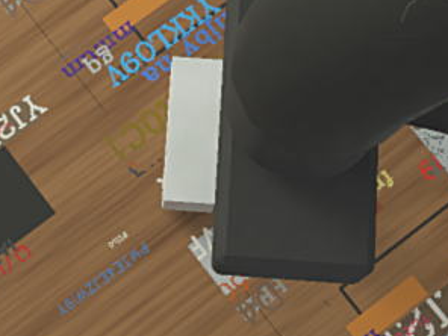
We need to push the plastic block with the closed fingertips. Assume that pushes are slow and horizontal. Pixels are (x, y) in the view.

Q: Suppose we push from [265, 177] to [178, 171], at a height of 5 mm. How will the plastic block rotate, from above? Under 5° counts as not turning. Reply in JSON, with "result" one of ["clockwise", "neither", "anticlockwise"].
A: {"result": "clockwise"}

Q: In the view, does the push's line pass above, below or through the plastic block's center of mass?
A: Below it

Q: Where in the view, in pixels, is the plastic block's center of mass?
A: [192, 135]
